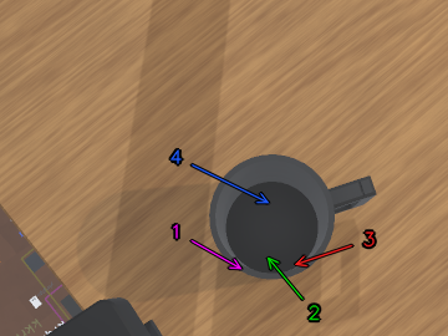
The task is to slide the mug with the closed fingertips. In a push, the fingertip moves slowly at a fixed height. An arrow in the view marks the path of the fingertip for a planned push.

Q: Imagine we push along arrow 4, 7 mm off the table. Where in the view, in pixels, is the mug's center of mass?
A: (281, 220)

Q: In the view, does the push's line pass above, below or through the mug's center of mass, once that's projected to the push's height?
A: Above it

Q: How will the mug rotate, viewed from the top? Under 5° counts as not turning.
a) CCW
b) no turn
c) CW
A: c
